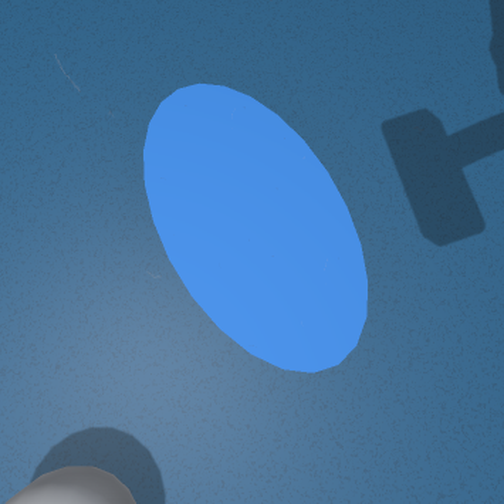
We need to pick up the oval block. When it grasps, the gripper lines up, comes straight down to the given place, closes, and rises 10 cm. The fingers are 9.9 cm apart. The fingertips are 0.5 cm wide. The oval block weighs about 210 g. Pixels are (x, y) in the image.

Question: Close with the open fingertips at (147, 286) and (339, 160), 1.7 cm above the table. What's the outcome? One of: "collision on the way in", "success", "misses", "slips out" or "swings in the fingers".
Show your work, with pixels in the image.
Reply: Way in: clear.
The fingers overlap it by 1.8 cm from their tips.
Width at the pads: 6.9 cm
Once gripped, the pads press on it head-on.
Weight: about 210 g
Center of mass: (248, 221), 0.1 cm horizontally from the middle of where it's gripped
The pads can hold that.
Answer: success
